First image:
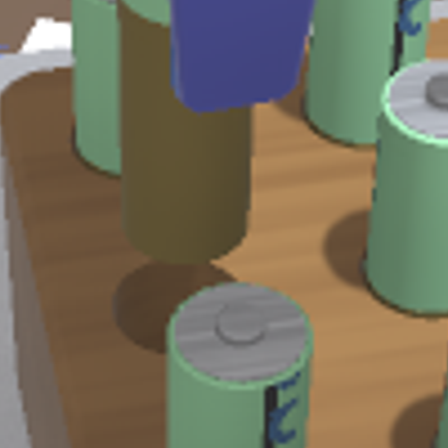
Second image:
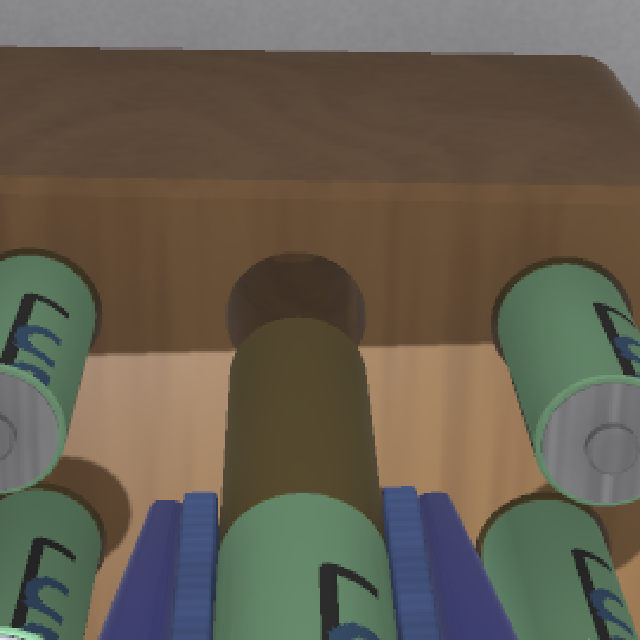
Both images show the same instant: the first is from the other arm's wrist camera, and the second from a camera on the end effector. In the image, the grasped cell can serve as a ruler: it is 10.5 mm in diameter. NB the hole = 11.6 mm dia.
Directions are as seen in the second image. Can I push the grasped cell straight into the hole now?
Yes. It's lined up and straight, so guide it straight in.
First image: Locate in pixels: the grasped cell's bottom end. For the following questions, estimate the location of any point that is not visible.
[185, 223]
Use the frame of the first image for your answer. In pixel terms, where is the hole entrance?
[179, 305]
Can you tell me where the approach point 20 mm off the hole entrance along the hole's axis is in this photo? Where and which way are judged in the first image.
[180, 129]
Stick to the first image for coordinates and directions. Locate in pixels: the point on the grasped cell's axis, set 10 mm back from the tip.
[186, 131]
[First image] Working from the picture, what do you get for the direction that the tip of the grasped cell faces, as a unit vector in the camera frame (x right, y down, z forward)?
[0.01, 0.70, 0.72]
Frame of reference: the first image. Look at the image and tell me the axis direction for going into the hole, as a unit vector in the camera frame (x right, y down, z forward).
[0.02, 0.70, 0.72]
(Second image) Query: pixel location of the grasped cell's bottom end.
[297, 377]
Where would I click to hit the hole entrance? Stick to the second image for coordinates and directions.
[296, 317]
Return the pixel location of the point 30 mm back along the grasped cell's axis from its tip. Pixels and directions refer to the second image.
[304, 620]
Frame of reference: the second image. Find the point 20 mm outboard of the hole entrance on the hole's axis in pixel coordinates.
[299, 441]
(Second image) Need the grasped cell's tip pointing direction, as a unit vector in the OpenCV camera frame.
[0.02, -0.31, 0.95]
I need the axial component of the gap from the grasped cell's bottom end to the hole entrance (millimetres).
9.6 mm
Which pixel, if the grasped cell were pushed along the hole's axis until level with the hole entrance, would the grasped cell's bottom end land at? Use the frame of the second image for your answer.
[296, 321]
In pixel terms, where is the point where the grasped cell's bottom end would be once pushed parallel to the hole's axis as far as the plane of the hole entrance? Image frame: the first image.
[184, 304]
